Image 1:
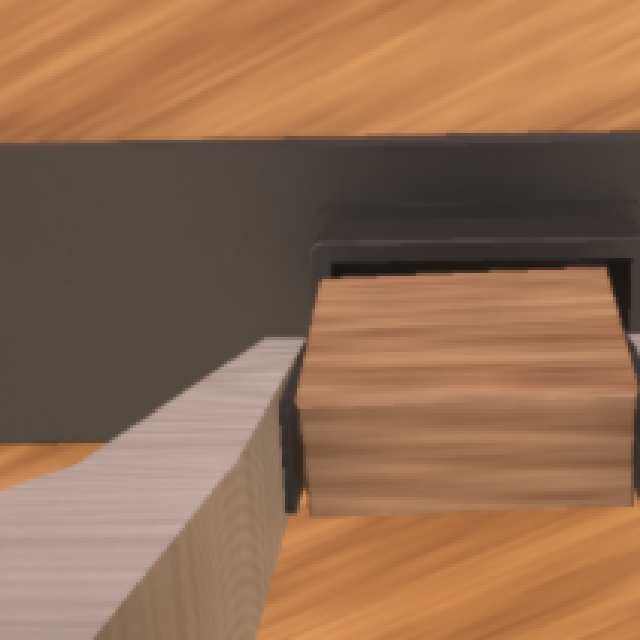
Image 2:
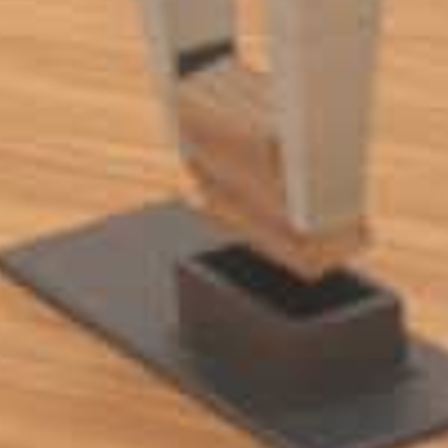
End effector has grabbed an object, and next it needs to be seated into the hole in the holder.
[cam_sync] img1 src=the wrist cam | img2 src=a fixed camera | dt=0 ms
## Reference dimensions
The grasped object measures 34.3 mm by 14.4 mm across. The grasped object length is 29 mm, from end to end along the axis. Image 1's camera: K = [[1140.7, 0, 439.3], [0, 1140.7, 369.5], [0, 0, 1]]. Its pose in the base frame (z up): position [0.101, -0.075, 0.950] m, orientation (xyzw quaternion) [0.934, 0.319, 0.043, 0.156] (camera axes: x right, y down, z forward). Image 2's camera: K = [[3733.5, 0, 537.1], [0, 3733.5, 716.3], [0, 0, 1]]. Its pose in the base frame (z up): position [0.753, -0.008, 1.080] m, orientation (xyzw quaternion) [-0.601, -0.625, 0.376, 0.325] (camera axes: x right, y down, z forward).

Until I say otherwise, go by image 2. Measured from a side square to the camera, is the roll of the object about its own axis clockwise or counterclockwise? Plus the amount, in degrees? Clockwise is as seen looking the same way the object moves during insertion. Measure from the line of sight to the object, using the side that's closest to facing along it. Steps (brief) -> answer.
Across its leading end, its midline runs from (260, 251) to (319, 218)
Square to the camera, that would run from (254, 245) to (325, 224)
So it's rolled about 26° counterclockwise
Answer: 26° counterclockwise

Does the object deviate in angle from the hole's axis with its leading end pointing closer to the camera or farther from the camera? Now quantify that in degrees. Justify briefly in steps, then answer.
If it were straight, the object would be seen about 67° from end-on
It's seen about 61° from end-on
Its rear end leans 67 - 61 = 6° closer to the camera, so its leading end points farther from the camera
Answer: 6° farther

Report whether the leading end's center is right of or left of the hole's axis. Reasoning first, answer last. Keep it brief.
Leading end at (290, 235), hole at (286, 275)
Gap along the axis ≈ 6.5 mm
Pushed straight in, it lands at (293, 267)
Its miss has a component of 7.2 px right
Scale that way ≈ 5.47 px/mm
Offset = 7.2 / 5.47 = 1.3 mm
Answer: right

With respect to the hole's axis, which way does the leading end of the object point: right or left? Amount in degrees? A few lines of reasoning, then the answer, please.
Leading end at (290, 235)
20 mm back along its center line: (262, 140)
If it were straight, that would be at (281, 132)
The difference has a component of 19.5 px left
At about 5.58 px/mm, that's 19.5 / 5.58 = 3.5 mm
Its rear end leans asin(3.5 / 20) = 10° that way, so its leading end points right
Answer: 10° right

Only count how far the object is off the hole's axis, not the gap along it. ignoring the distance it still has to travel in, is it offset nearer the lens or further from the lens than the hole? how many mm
further from the lens, 3.2 mm

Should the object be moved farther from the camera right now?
No
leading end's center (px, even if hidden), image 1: (464, 324)
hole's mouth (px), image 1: (481, 330)
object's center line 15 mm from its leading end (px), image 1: (466, 386)
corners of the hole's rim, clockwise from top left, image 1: (330, 262), (631, 257), (627, 395), (337, 399)
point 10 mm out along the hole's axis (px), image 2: (282, 224)
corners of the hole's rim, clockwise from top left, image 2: (189, 256), (275, 230), (386, 294), (298, 322)
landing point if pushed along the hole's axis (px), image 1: (464, 310)

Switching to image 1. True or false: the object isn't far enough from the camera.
True

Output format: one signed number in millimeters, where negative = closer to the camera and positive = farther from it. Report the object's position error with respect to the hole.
-2.8
